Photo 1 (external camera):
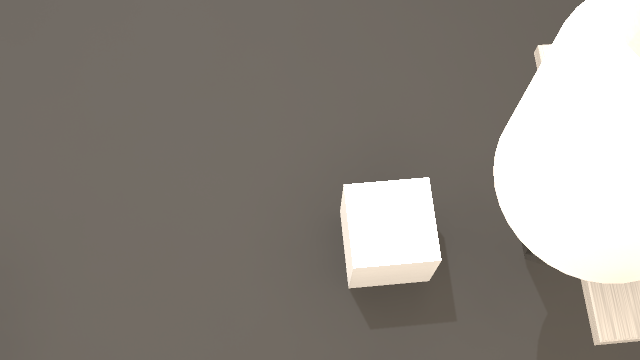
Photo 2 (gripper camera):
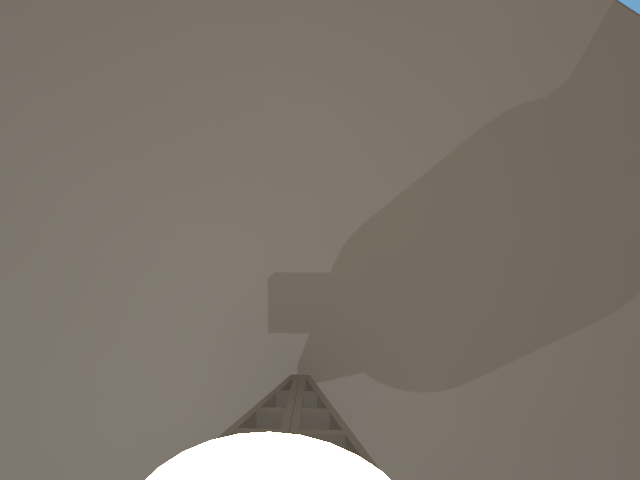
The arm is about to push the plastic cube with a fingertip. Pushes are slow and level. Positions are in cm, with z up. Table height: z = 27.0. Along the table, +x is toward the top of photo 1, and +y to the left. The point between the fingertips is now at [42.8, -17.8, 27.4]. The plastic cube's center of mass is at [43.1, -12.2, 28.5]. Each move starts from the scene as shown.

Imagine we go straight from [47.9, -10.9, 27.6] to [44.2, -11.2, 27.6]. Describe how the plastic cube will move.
It slides, and turns counterclockwise by about 10° (seen from above).

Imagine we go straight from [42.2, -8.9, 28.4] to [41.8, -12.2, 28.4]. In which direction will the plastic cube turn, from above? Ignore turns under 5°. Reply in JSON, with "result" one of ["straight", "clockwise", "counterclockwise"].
{"result": "counterclockwise"}

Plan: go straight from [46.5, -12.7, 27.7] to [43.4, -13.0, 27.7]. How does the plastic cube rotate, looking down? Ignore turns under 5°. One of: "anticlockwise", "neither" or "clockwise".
clockwise

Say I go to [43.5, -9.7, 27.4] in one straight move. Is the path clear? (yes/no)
no

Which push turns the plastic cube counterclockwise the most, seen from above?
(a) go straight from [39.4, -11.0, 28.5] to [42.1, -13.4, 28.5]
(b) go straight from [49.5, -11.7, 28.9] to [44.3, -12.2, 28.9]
(a)
